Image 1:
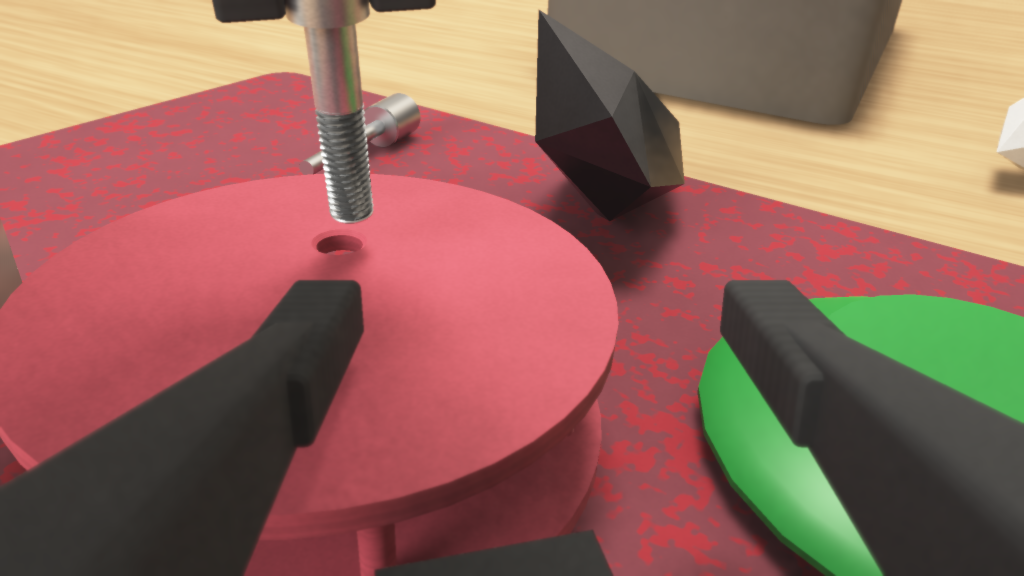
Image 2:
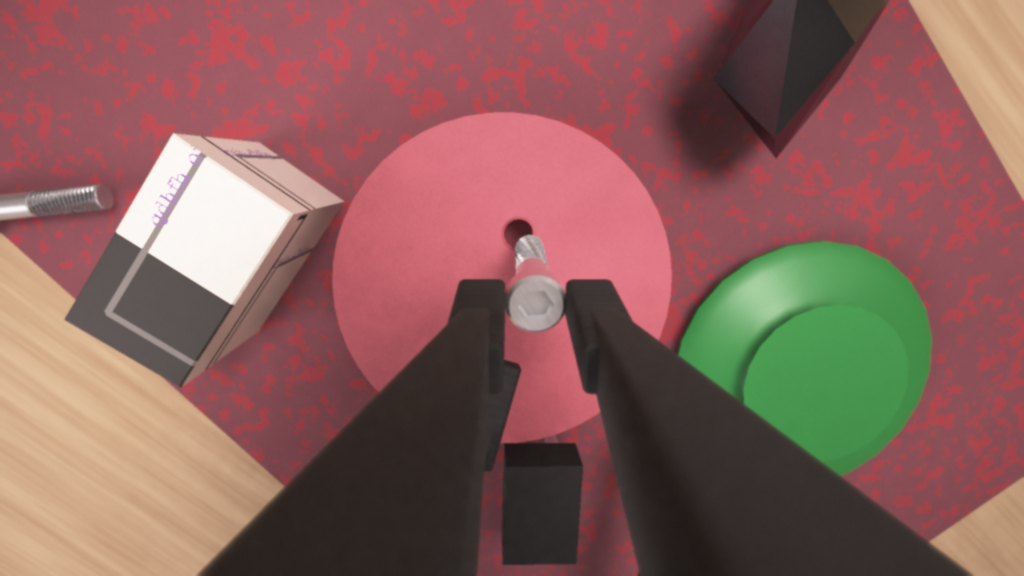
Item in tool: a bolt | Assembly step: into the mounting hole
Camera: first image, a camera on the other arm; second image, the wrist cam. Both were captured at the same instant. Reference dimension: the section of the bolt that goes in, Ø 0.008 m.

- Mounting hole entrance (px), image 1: (339, 241)
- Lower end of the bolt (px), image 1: (352, 212)
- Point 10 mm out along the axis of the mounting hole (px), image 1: (335, 192)
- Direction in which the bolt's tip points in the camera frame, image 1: [-0.03, 0.77, 0.64]
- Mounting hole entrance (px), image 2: (519, 234)
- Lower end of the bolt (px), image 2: (529, 248)
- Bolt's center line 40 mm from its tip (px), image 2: (535, 303)
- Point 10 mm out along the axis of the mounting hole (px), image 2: (521, 239)
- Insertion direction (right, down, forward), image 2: [-0.05, -0.23, 0.97]
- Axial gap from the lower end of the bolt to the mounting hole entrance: 7.2 mm
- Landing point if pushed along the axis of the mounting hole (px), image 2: (527, 244)
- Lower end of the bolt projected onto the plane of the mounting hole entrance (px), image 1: (354, 247)

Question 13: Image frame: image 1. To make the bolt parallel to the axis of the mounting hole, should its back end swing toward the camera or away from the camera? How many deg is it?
Away, 7°

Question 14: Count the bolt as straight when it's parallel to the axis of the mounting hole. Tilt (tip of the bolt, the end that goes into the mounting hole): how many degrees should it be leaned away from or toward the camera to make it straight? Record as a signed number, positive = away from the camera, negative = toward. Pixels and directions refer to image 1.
-7°

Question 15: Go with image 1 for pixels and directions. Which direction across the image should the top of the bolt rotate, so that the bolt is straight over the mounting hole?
Right

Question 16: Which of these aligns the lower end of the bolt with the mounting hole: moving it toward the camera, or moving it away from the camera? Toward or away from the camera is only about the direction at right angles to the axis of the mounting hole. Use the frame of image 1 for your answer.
Away

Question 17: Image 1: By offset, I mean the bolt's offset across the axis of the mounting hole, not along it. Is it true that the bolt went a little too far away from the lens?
No
